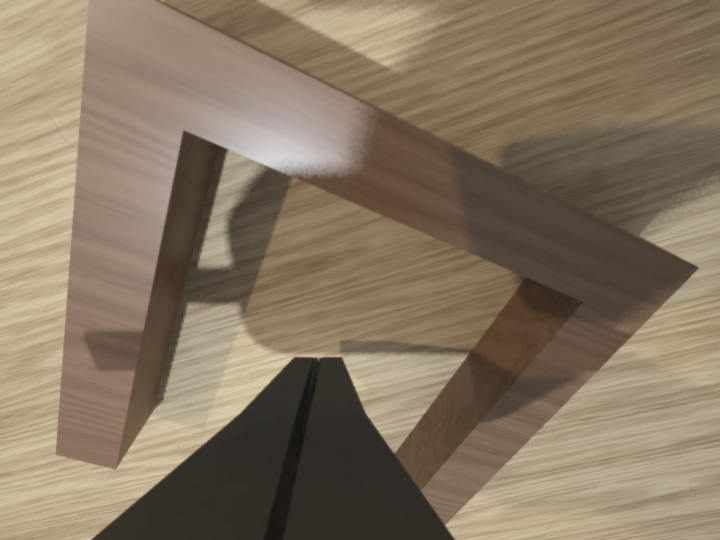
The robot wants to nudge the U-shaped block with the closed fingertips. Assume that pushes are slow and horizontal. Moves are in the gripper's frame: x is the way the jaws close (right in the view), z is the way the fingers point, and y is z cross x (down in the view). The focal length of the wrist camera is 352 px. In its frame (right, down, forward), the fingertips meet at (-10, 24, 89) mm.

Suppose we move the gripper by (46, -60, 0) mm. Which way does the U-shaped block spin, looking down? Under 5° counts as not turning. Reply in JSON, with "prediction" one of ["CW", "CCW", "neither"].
{"prediction": "neither"}

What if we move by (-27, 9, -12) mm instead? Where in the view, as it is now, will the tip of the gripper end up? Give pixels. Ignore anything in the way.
(198, 432)
